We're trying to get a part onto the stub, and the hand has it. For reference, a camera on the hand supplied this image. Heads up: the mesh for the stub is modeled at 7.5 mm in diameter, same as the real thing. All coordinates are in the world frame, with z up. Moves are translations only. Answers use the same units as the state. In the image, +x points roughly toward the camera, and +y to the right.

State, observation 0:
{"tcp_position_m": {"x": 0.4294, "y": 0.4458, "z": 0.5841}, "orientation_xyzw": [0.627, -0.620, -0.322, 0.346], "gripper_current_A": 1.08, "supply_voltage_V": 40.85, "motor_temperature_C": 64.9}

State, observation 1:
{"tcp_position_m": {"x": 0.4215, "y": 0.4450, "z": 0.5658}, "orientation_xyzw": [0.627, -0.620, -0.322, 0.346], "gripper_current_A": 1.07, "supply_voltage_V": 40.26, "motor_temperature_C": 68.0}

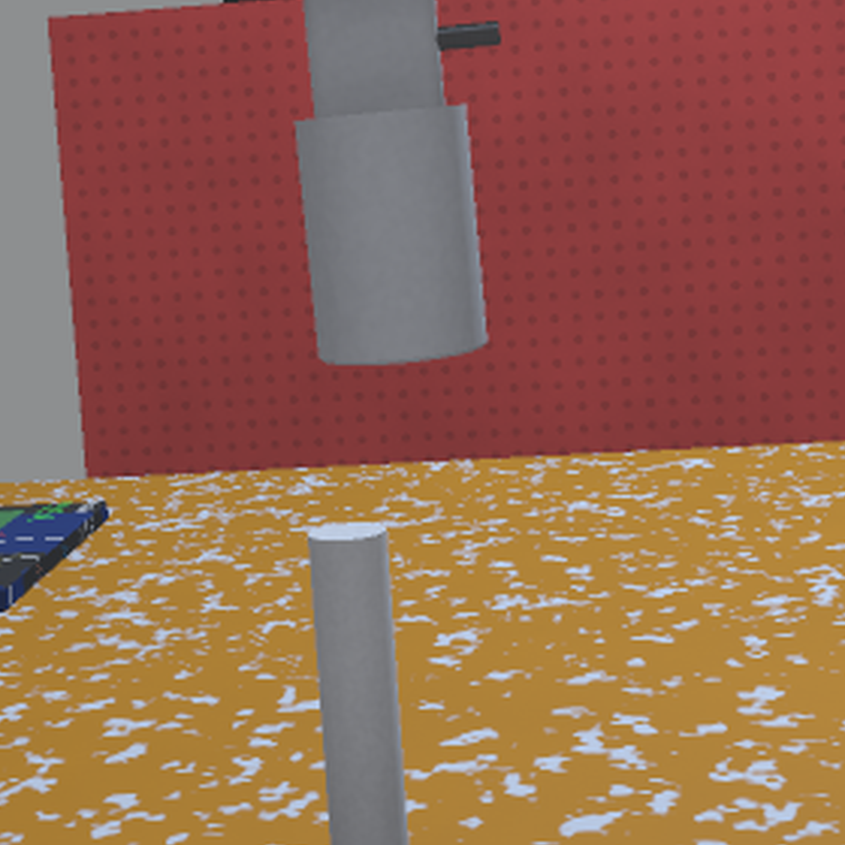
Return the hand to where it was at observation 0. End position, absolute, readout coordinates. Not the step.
{"x": 0.4294, "y": 0.4458, "z": 0.5841}
